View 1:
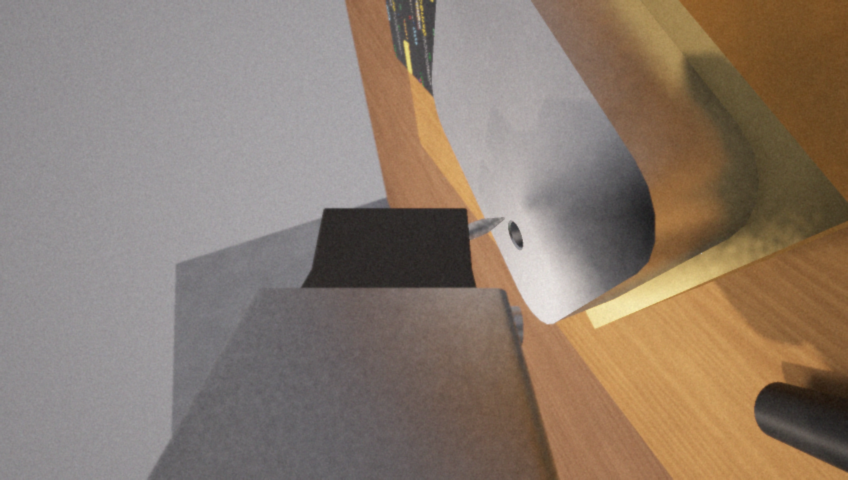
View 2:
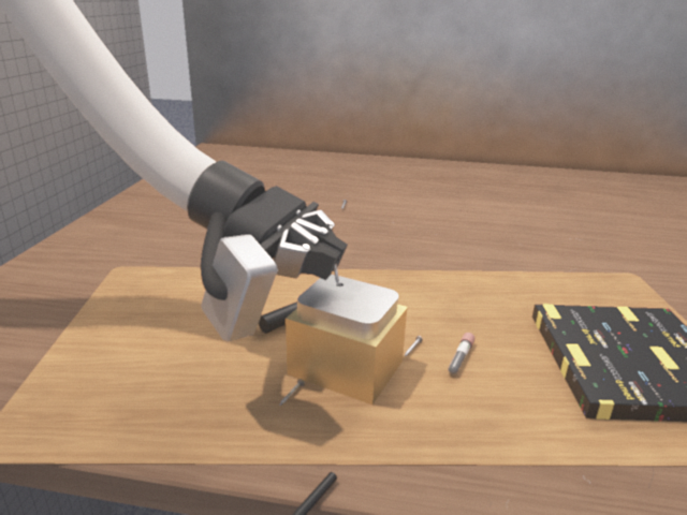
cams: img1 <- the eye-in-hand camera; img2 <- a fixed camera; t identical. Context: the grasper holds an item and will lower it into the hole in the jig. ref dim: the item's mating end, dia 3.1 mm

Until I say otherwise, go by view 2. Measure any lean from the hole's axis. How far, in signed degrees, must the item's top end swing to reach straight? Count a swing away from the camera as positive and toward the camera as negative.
+4°
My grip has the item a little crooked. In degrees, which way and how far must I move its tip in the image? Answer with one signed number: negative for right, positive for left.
8°
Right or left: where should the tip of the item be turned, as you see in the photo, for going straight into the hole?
left
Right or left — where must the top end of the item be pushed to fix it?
It must be pushed to the right.
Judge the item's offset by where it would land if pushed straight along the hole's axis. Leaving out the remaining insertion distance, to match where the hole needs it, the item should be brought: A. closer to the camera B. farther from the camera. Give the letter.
B
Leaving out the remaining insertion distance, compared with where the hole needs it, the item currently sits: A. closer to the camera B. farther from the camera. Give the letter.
A
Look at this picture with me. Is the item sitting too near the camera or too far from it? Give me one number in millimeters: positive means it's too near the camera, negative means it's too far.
+7 mm
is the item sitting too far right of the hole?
no
